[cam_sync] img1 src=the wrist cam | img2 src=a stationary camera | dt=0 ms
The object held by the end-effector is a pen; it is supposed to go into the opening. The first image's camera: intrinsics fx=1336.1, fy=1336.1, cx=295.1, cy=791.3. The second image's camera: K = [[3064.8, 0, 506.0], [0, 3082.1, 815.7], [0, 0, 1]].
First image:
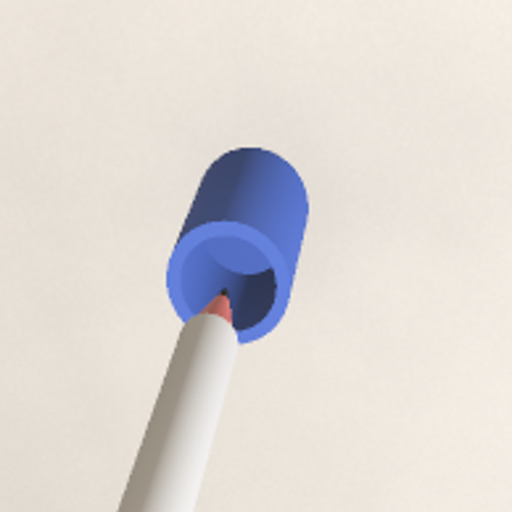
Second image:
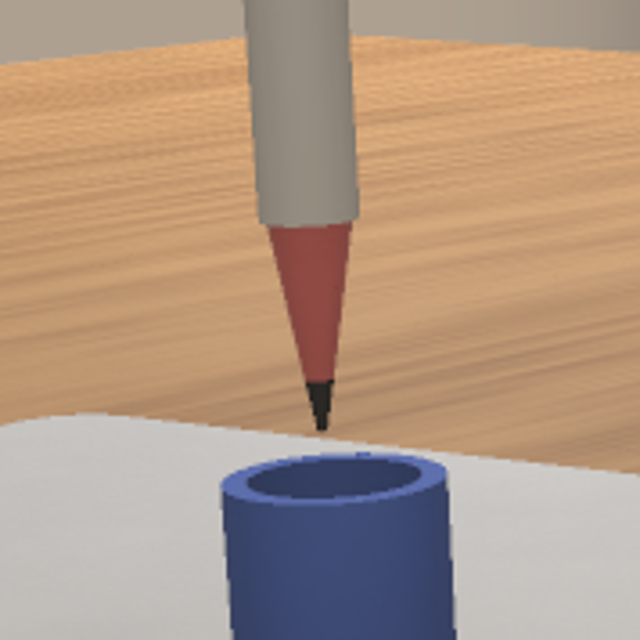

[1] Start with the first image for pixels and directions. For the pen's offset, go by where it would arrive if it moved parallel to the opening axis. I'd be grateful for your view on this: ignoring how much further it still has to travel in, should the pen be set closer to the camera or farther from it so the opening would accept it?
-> farther
